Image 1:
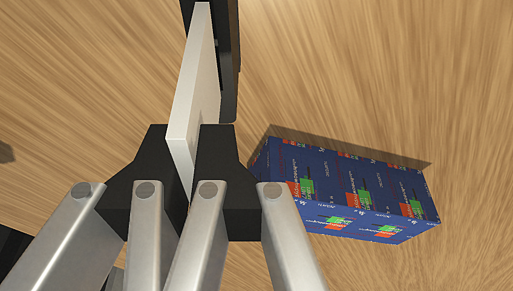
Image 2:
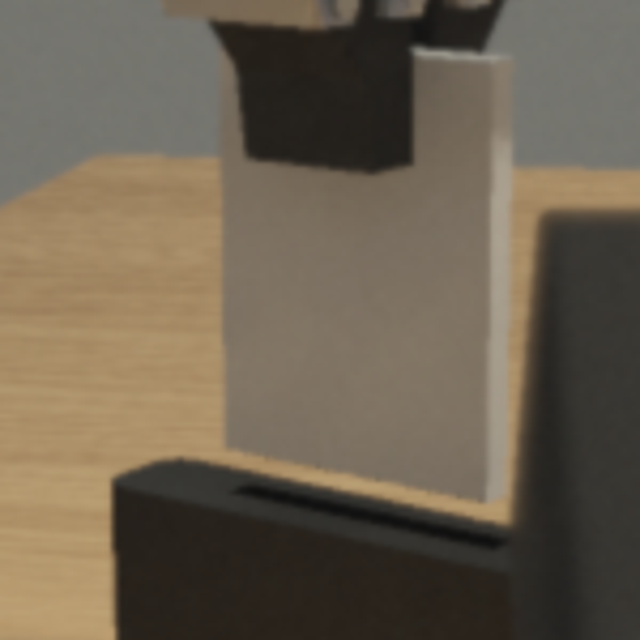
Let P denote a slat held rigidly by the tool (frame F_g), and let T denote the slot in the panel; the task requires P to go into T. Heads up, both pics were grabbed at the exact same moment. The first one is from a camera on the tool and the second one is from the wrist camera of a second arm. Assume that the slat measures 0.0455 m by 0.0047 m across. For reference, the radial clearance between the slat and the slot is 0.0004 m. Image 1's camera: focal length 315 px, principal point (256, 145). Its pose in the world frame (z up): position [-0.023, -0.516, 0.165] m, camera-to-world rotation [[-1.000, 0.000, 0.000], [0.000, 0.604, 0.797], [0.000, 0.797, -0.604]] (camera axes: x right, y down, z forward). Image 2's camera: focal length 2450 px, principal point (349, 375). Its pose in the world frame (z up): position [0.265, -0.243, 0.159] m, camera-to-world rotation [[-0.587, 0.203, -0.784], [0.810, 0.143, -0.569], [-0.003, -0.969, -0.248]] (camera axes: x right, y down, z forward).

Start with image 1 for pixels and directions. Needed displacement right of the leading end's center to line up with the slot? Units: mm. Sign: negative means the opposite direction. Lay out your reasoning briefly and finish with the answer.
Leading end at (210, 56), slot at (211, 49)
Gap along the axis ≈ 6.2 mm
Pushed straight in, it lands at (211, 46)
Its miss has a component of 0.7 px left
Scale that way ≈ 2.46 px/mm
Offset = 0.7 / 2.46 = 0.3 mm
Final answer: +0.3
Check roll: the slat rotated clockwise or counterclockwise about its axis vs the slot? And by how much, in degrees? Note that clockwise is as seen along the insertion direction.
0°
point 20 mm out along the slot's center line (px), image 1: (207, 81)
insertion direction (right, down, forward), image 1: [0.00, -0.80, 0.60]
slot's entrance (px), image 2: (367, 515)
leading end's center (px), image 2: (360, 472)
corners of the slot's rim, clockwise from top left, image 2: (226, 492), (250, 483), (516, 540), (494, 550)
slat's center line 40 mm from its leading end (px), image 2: (360, 192)
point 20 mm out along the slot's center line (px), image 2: (366, 378)
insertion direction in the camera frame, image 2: [0.00, 0.97, 0.25]
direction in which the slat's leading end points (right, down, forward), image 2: [0.00, 0.97, 0.25]
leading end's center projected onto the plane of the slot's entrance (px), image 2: (360, 514)
